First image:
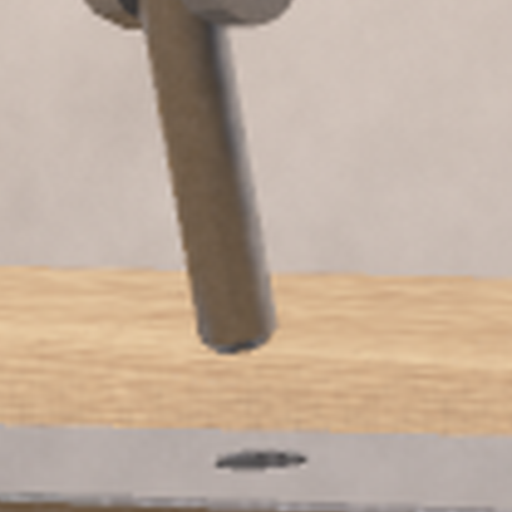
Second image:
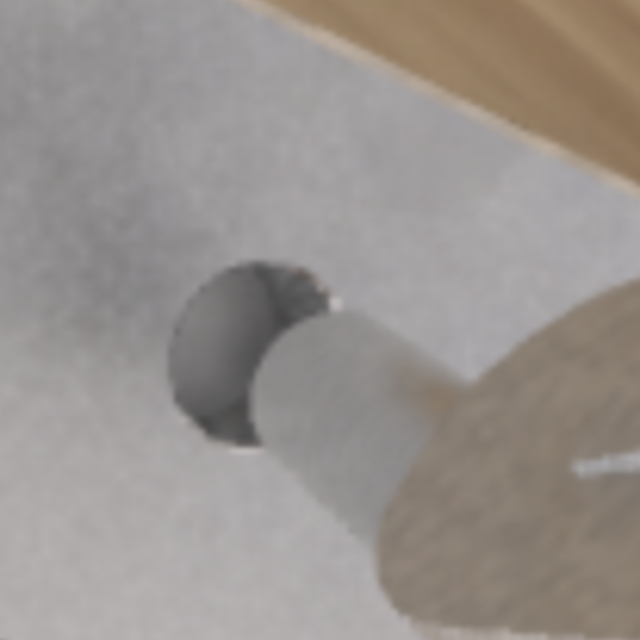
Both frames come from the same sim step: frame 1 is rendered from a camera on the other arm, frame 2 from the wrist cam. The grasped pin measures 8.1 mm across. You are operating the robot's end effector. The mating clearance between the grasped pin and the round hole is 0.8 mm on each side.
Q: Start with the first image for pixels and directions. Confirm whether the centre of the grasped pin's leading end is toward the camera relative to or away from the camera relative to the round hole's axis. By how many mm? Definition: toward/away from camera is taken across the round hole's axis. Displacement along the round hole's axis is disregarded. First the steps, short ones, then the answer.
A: The first image: tip at (241, 346), round hole at (260, 459)
The second image: tip at (325, 389), round hole at (259, 358)
Let g be the gap along the axis, d the offset away from the first image's camera, and s the offset to the right in the first image
s ≈ -1.4 mm
In the first image it looks 11.3 mm out along the axis: 0.98 g + 0.19 d = 11.3
In the second image it looks 0.3 mm across the axis (down is positive): -0.94 d - 0.33 s = 0.3
Solving: g = 11.5 mm, d = 0.2 mm
So: away, 0.2 mm
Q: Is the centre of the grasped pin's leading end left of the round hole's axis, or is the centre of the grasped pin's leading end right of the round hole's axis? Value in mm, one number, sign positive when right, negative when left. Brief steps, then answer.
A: Tip at (241, 346), round hole at (260, 459)
Gap along the axis ≈ 11.5 mm
Pushed straight in, it lands at (246, 459)
Its miss has a component of 13.7 px left
Scale that way ≈ 9.76 px/mm
Offset = 13.7 / 9.76 = 1.4 mm
So: -1.4
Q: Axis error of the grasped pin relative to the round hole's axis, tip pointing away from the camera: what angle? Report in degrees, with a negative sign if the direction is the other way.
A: 4
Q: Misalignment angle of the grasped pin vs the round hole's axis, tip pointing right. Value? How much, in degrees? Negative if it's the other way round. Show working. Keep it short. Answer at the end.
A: Tip at (241, 346)
30 mm back along its center line: (187, 40)
If it were straight, that would be at (226, 34)
The difference has a component of 38.4 px left
At about 10.37 px/mm, that's 38.4 / 10.37 = 3.7 mm
Its tail end leans asin(3.7 / 30) = 7° that way, so its tip points right
So: 7
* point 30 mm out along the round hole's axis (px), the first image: (246, 156)
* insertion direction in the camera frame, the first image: [0.05, 0.94, 0.33]
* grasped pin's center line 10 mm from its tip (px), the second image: (392, 442)
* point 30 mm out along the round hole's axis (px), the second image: (550, 466)
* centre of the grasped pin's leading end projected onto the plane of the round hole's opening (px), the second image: (235, 355)
